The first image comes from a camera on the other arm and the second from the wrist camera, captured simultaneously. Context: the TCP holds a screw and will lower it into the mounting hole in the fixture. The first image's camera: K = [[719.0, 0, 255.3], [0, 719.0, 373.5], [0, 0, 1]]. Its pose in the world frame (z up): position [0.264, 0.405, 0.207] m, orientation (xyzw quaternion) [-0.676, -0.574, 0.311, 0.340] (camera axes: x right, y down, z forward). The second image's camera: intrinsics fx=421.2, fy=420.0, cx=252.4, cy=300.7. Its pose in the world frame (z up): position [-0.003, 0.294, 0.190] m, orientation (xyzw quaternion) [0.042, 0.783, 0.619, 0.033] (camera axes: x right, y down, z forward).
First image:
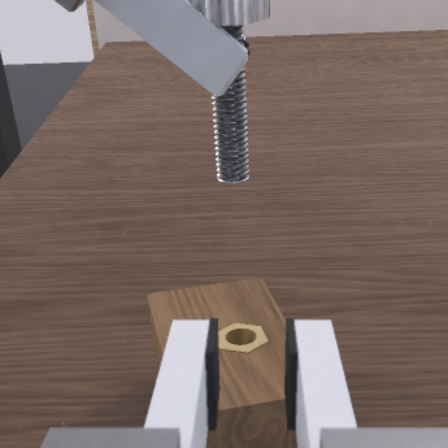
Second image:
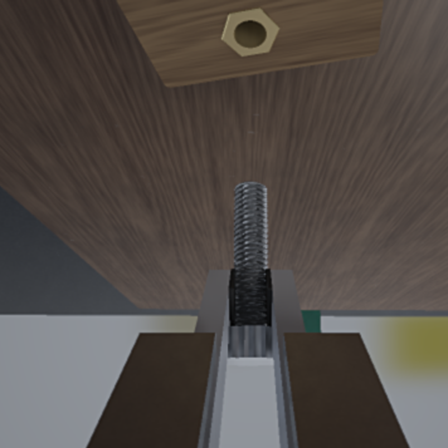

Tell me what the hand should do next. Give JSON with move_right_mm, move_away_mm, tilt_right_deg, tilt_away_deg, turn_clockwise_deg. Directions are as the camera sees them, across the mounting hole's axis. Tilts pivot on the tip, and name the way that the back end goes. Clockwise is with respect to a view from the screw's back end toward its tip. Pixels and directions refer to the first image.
{"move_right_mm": -0.1, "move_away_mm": -0.3, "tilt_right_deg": 0, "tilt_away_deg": 0, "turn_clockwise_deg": 0}
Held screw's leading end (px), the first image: (233, 178)
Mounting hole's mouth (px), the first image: (240, 336)
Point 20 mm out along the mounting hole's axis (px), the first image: (238, 294)
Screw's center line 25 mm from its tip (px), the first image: (229, 107)
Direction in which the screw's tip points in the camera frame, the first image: [0.03, 0.82, 0.57]
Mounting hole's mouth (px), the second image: (250, 34)
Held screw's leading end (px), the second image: (250, 188)
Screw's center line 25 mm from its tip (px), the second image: (250, 254)
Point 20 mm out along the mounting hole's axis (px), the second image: (250, 77)
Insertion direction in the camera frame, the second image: [0.00, -0.97, 0.23]
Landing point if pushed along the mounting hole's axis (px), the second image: (250, 34)
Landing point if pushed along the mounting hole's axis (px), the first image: (241, 336)
